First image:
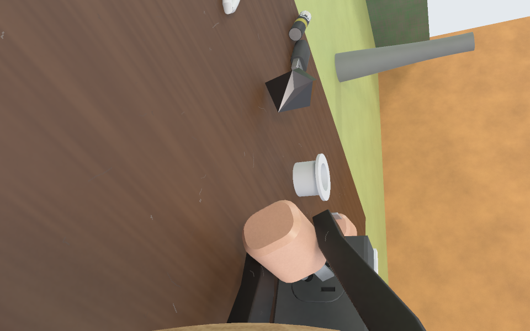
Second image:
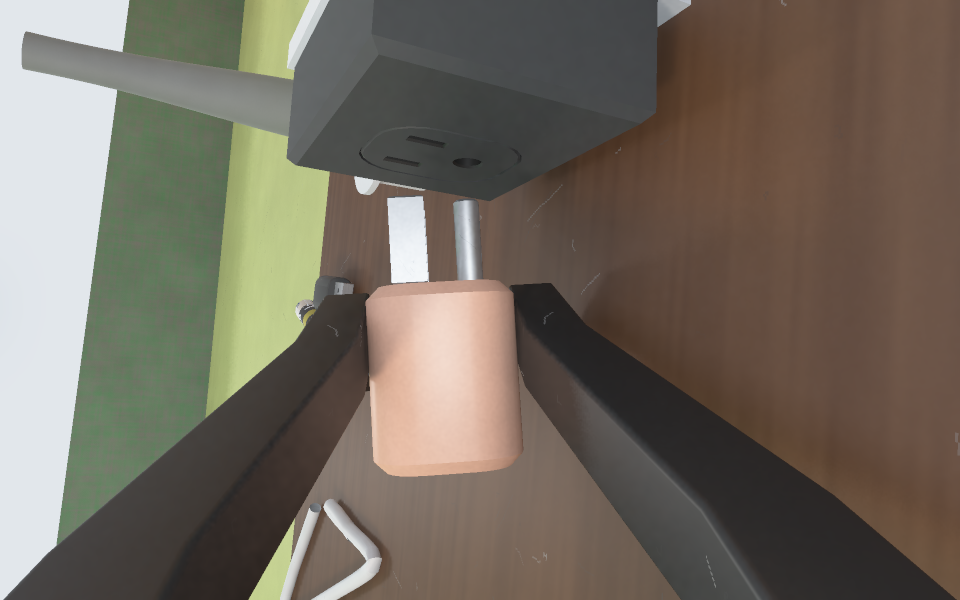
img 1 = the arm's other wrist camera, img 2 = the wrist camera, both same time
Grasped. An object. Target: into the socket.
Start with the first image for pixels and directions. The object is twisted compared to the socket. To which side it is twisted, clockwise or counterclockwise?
Counterclockwise
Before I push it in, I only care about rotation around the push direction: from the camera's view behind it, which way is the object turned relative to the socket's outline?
Counterclockwise
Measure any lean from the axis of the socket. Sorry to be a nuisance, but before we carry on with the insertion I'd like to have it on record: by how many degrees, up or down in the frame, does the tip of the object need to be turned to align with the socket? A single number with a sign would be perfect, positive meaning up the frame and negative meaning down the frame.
+2.2°
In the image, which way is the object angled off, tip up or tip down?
Tip down
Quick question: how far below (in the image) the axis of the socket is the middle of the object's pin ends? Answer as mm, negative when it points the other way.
0.6
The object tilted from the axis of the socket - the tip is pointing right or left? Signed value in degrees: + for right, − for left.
7.2
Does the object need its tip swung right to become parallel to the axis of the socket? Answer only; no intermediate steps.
no
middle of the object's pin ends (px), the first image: [315, 270]
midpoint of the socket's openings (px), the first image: [318, 276]
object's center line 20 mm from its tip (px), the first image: [297, 254]
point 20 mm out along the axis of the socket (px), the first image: [307, 261]
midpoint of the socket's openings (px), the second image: [439, 157]
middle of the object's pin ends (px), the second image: [434, 202]
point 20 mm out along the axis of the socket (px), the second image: [433, 260]
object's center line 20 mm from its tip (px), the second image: [440, 308]
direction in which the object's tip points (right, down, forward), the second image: [-0.06, -1.00, 0.07]
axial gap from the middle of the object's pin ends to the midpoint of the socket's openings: 9.0 mm
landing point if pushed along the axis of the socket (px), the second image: [437, 156]
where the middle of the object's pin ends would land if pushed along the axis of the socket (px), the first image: [319, 277]
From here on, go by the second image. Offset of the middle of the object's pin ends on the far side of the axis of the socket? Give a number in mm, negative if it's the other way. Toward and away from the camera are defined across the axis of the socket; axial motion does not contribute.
-0.7
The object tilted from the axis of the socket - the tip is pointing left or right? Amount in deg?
6.6° left
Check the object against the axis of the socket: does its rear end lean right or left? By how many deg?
6.6° right
